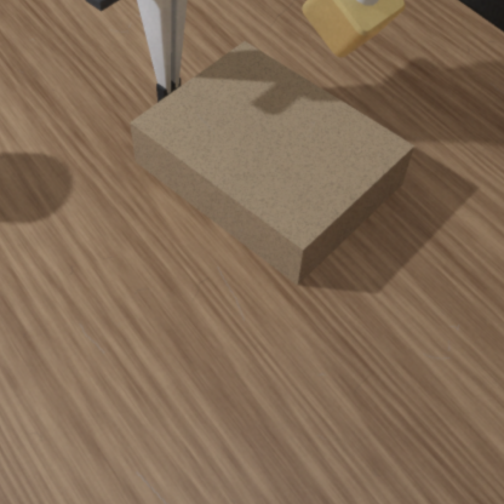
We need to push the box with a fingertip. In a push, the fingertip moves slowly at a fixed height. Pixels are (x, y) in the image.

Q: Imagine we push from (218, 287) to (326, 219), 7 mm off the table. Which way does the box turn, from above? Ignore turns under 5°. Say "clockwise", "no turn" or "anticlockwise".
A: anticlockwise
